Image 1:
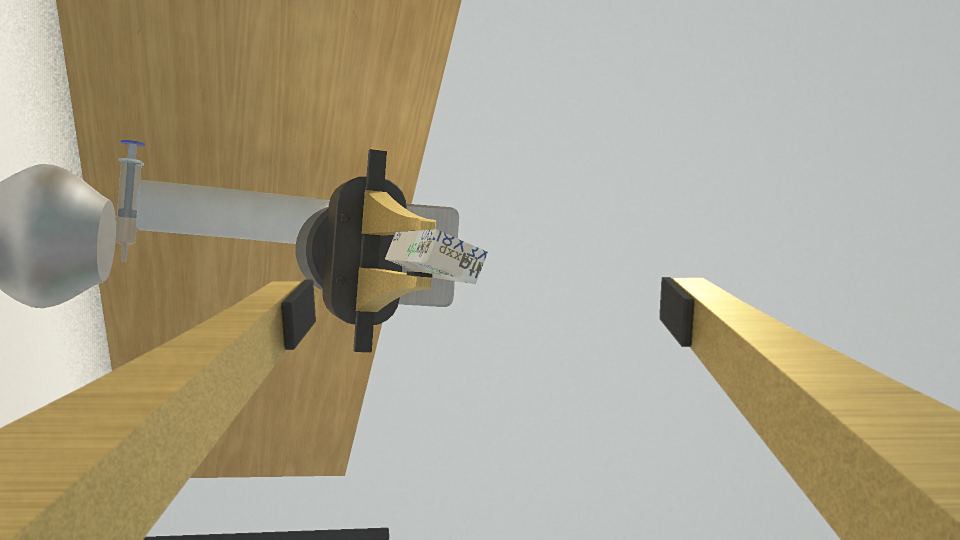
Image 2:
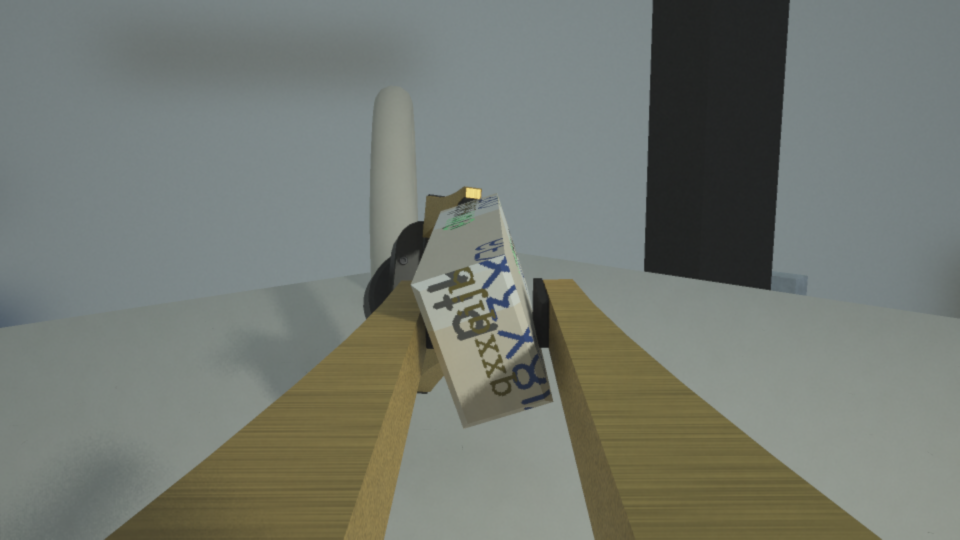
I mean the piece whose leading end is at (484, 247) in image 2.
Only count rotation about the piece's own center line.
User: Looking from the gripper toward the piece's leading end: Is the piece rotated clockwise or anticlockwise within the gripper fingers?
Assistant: Anticlockwise
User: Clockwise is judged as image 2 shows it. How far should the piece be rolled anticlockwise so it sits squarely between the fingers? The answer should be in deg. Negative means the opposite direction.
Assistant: -18
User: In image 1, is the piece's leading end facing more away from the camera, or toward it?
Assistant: Toward
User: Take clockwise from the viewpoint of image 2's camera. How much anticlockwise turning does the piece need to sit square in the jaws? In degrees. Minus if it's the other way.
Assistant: -18
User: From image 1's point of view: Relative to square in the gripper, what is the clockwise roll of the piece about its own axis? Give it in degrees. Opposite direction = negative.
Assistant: 18
